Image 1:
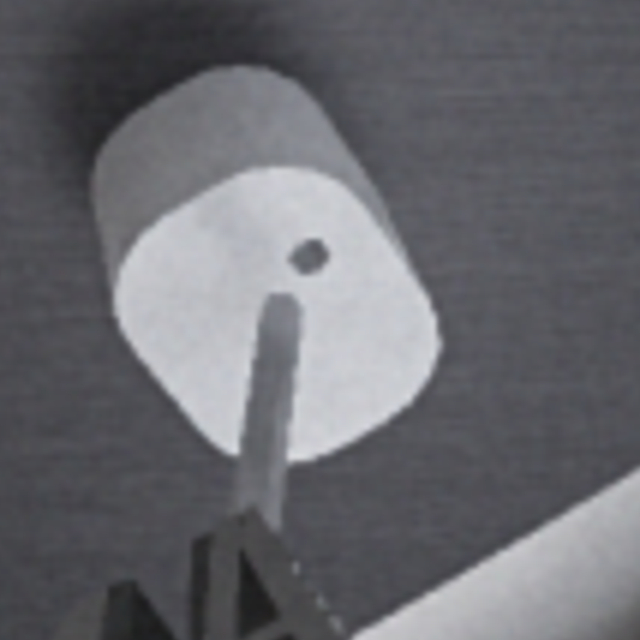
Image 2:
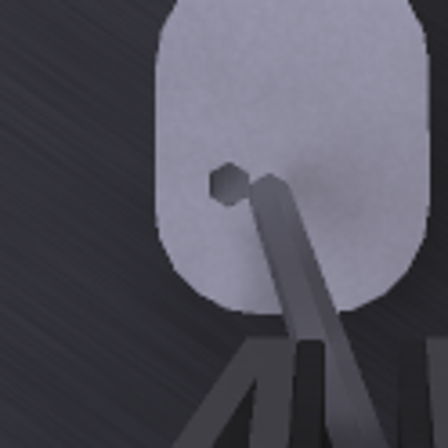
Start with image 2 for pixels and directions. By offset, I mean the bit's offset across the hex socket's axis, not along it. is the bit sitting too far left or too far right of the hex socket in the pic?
too far right
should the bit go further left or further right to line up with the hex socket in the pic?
further left
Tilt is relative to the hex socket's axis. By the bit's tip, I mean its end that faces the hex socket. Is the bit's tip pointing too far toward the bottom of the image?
No
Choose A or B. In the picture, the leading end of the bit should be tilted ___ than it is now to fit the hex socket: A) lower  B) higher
A
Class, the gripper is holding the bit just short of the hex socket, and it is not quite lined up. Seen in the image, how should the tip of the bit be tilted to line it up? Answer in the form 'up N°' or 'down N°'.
down 13°
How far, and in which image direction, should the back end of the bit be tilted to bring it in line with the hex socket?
8° to the left
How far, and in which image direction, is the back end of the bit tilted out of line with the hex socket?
8° to the right
